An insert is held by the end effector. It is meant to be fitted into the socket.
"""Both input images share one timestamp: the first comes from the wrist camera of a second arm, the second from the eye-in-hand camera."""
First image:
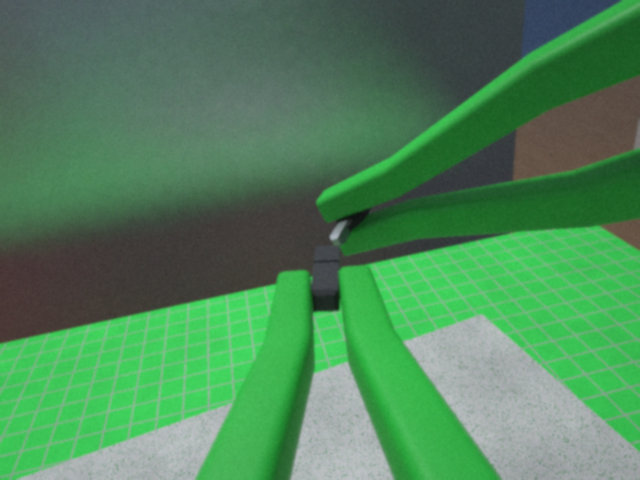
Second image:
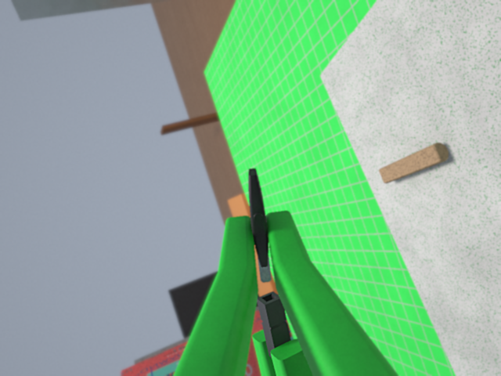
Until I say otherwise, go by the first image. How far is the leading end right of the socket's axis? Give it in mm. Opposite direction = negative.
+2
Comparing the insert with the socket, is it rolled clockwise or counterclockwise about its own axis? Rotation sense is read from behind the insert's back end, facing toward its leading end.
clockwise
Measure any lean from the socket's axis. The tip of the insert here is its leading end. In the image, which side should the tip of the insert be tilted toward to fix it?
Right
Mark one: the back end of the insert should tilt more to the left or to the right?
left
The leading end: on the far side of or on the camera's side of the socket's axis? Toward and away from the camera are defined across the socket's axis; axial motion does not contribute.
camera's side
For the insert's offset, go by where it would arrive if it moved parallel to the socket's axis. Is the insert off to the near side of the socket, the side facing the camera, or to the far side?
near
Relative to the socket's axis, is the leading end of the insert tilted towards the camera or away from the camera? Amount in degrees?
away, 4°
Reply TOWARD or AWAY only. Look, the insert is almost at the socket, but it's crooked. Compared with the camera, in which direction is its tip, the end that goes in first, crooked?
AWAY
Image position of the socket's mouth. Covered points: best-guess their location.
[328, 256]
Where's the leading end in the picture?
[336, 242]
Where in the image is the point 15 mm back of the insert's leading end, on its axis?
[349, 219]
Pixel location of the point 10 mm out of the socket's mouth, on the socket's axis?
[329, 240]
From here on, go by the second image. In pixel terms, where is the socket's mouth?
[269, 297]
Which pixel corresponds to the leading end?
[266, 280]
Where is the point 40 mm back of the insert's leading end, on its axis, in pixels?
[252, 173]
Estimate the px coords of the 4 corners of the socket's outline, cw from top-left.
[261, 297], [271, 293], [276, 297], [266, 302]
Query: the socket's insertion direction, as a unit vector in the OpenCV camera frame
[0.21, 0.96, 0.19]
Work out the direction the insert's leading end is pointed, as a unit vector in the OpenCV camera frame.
[0.11, 0.89, 0.45]
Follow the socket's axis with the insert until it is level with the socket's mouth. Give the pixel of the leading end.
[270, 300]
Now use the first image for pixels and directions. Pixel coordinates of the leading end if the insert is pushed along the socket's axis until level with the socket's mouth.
[335, 254]
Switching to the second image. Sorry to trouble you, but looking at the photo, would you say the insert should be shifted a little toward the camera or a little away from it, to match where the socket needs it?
away
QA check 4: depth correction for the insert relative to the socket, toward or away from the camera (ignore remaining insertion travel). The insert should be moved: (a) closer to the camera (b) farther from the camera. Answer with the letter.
b
